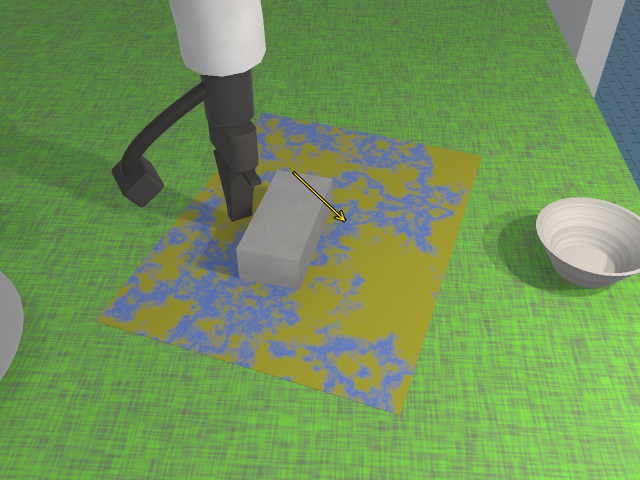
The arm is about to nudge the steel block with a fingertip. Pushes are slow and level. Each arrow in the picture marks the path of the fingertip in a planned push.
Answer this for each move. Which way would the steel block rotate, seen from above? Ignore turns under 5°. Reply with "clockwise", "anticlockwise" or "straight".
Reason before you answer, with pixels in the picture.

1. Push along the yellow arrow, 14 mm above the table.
Center of mass: (287, 226)
Path: (293, 172) to (344, 219)
Looking along the push, its line passes 56 mm left of the center of mass.
Pushing on the left turns it clockwise.
Answer: clockwise
